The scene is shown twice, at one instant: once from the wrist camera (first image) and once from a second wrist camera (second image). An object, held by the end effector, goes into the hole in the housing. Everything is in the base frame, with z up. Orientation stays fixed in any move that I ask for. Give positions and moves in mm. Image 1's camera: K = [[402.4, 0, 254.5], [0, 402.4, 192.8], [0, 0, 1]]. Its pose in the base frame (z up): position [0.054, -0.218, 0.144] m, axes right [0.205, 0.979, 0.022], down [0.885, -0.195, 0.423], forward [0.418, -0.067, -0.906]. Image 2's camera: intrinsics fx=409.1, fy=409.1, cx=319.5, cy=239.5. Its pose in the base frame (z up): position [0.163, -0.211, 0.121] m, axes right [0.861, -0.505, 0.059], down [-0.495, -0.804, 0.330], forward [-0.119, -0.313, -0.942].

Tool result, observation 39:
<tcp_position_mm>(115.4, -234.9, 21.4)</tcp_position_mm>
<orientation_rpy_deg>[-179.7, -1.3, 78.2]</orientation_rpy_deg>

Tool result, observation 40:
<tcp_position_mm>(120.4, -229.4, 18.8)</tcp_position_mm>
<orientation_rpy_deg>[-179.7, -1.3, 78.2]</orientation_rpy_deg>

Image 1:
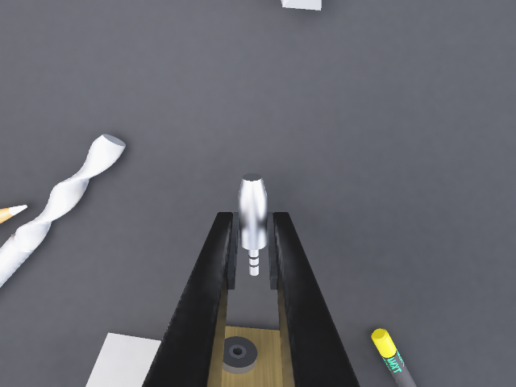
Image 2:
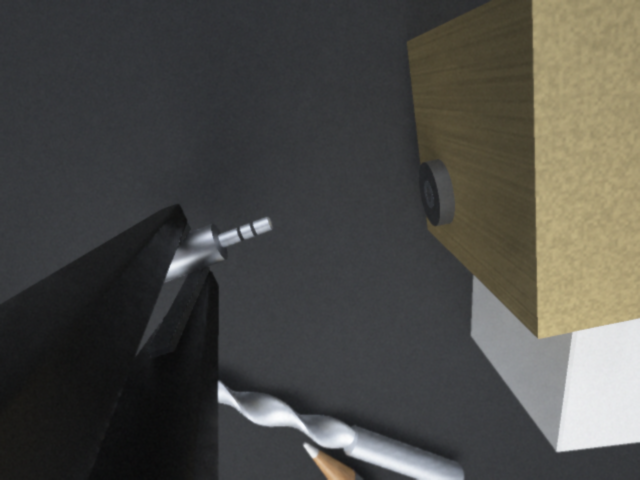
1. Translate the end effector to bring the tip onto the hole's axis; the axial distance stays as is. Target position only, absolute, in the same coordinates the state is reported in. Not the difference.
(119.9, -230.9, 17.3)
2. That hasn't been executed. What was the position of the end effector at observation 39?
(115.4, -234.9, 21.4)
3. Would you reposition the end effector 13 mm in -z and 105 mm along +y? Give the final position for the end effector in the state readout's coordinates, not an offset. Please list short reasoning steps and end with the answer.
Now at (120.4, -229.4, 18.8)
Move by (0.0, 105.0, -13.0)
x: 120.4 + 0.0 = 120.4
y: -229.4 + 105.0 = -124.4
z: 18.8 - 13.0 = 5.8
So: (120.4, -124.4, 5.8)
